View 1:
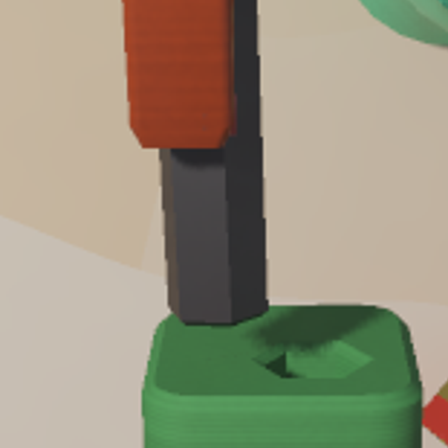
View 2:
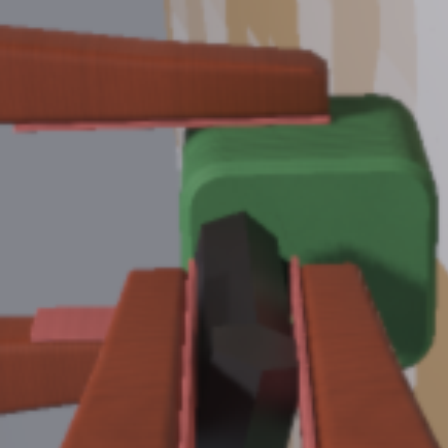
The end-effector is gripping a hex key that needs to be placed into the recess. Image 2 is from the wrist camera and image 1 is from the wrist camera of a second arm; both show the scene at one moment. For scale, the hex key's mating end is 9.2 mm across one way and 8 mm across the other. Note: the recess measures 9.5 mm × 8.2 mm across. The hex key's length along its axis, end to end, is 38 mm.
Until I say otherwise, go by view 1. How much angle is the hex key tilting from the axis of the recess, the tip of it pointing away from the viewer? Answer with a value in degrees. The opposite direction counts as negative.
-2

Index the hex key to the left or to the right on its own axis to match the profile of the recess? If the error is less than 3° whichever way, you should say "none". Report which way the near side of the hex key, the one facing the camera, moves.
Right

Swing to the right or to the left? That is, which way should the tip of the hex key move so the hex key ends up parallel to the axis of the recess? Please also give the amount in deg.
Left, 1°

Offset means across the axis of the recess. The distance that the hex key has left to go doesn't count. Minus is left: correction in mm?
8 mm

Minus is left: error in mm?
-8 mm

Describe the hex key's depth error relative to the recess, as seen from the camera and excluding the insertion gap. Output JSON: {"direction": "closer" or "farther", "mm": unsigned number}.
{"direction": "closer", "mm": 4}
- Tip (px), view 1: (218, 314)
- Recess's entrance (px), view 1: (312, 358)
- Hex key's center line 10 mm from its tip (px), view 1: (212, 203)
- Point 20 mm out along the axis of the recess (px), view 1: (312, 142)
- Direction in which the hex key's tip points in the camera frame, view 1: [0.04, 0.93, 0.37]
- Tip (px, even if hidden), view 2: (234, 249)
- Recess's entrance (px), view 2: (278, 299)
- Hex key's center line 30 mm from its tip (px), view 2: (246, 378)
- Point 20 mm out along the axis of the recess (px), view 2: (284, 386)
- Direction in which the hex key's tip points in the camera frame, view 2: [0.00, -0.37, 0.93]
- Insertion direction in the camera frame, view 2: [0.03, -0.40, 0.92]
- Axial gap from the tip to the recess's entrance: 6 mm
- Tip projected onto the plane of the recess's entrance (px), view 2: (234, 227)
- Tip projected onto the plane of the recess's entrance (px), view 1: (219, 376)

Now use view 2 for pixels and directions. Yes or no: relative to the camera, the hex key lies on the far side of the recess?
No

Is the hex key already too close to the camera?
Yes
